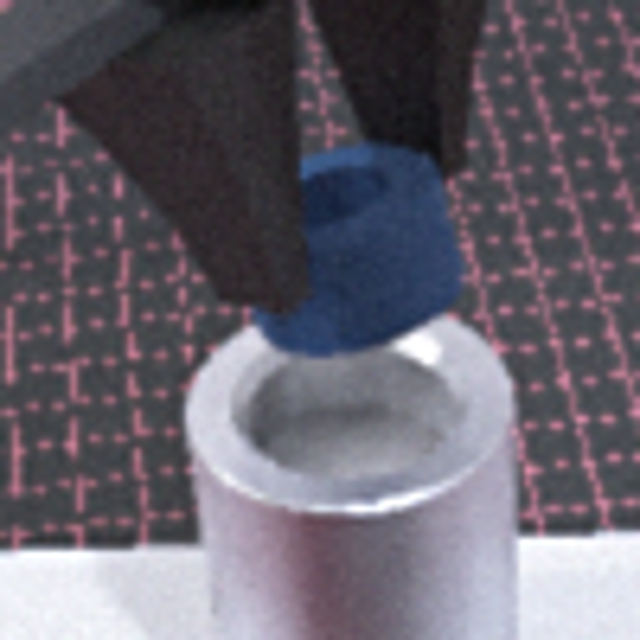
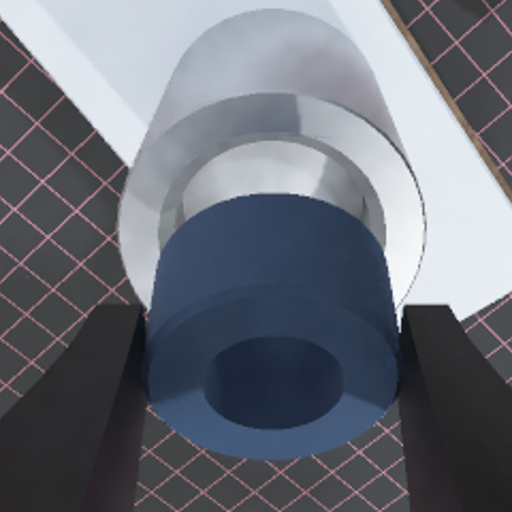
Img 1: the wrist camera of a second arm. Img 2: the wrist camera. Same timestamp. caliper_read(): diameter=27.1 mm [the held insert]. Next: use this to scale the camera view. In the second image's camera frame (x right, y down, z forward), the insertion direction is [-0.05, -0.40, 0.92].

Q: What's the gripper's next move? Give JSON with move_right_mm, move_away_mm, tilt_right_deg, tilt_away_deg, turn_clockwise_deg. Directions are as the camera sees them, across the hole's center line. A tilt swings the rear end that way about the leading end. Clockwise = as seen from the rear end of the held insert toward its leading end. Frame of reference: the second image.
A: {"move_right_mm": -0.1, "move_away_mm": 3.2, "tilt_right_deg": -1, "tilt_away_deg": -14, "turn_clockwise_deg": 0}
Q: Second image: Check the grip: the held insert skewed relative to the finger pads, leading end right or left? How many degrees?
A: Left, 1°
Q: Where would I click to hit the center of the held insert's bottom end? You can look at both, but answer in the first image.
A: (360, 297)
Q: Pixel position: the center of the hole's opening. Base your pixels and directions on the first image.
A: (349, 399)
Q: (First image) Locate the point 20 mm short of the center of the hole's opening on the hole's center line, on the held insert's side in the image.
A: (339, 277)
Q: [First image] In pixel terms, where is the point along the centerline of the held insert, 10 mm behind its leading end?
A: (340, 229)
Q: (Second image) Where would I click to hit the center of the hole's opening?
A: (272, 239)
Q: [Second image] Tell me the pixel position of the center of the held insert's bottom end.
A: (273, 285)
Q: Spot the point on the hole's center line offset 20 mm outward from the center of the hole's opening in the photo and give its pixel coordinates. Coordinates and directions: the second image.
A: (272, 317)
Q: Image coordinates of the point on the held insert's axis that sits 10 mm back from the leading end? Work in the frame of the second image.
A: (273, 350)
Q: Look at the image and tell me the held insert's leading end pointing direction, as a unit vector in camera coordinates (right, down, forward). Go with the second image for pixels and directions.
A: [-0.05, -0.60, 0.80]
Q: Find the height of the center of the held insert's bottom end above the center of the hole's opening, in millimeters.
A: 18.3 mm
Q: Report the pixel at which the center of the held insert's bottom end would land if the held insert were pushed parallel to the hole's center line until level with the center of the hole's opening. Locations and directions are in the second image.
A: (273, 218)
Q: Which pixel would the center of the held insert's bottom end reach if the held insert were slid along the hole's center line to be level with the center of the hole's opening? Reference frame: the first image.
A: (368, 408)
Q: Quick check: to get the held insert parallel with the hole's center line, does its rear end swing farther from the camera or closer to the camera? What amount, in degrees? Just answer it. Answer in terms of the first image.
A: Closer, 8°
